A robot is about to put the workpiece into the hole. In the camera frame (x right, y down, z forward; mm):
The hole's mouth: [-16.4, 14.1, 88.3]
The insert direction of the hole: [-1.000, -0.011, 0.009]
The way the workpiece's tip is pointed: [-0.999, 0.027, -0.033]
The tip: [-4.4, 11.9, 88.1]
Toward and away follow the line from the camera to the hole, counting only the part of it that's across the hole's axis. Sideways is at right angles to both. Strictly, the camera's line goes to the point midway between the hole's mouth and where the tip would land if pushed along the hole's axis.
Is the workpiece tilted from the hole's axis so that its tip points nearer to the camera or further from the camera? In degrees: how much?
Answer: 2 degrees nearer
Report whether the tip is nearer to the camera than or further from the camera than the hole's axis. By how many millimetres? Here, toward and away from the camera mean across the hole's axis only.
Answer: 0.4 mm nearer
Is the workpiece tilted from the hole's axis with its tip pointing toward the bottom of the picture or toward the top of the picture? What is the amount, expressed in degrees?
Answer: 2 degrees down
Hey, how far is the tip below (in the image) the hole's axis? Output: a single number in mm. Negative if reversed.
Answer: -2.2
